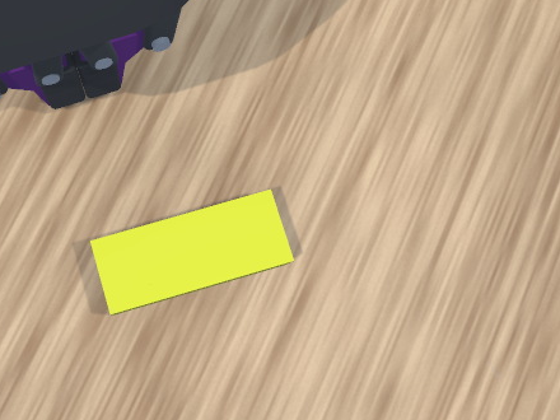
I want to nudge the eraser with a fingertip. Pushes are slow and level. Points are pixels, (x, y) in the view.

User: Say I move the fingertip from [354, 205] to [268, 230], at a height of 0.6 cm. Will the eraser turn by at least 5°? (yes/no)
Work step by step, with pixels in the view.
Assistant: In the view, it goes mostly left.
The center of mass is at [191, 253].
The push's line passes through the center of mass.
Pushing left, through the center of mass, slides it with almost no turn.
Answer: no
